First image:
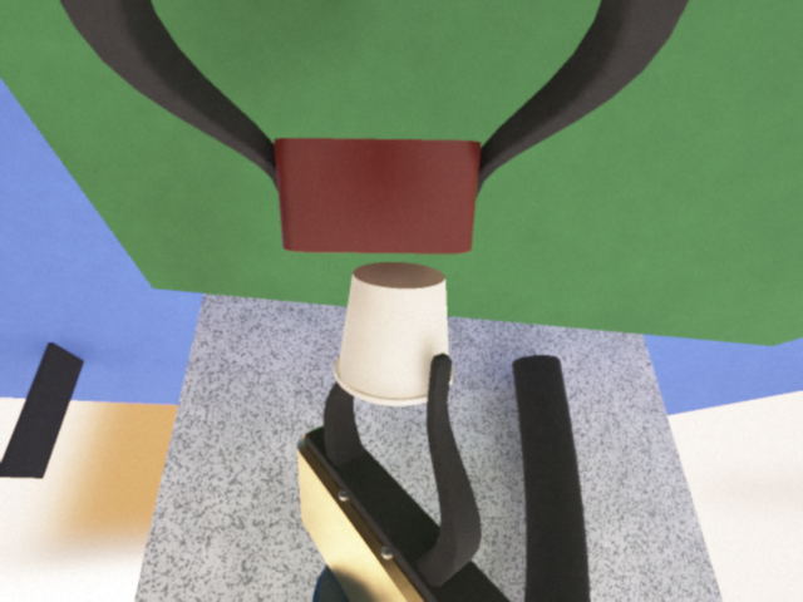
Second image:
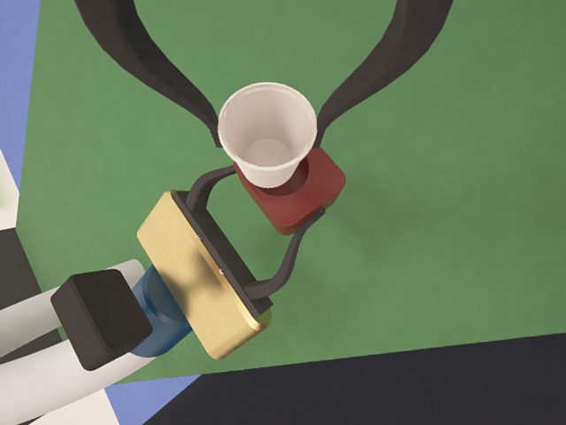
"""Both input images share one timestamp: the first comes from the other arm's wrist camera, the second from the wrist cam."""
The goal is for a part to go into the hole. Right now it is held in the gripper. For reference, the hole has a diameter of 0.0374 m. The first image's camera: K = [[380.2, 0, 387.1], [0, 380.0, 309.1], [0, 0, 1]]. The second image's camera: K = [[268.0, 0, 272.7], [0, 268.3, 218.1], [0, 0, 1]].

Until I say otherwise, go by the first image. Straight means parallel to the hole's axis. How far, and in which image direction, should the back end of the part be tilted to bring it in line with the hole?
2° to the right
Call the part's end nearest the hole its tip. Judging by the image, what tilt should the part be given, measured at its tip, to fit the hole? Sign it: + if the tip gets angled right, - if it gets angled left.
-2°
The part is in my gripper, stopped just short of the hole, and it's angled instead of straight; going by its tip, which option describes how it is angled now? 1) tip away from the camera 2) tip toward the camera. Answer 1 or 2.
2
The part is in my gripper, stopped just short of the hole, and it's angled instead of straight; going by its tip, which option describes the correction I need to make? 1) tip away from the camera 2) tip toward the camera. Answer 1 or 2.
1
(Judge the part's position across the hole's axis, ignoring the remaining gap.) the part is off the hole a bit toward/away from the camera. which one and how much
toward, 5.6 mm
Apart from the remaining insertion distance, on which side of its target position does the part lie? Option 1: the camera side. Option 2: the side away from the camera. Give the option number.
1
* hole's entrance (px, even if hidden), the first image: (391, 241)
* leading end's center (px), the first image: (398, 274)
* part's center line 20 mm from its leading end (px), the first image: (396, 326)
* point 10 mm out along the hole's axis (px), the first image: (390, 268)
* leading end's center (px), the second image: (268, 162)
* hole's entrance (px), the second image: (279, 168)
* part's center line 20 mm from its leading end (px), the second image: (267, 145)
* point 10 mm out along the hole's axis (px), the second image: (278, 160)
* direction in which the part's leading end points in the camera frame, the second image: [-0.01, 0.25, 0.97]
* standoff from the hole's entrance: 10.4 mm
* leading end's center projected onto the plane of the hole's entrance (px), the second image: (269, 169)
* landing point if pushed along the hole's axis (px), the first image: (399, 244)
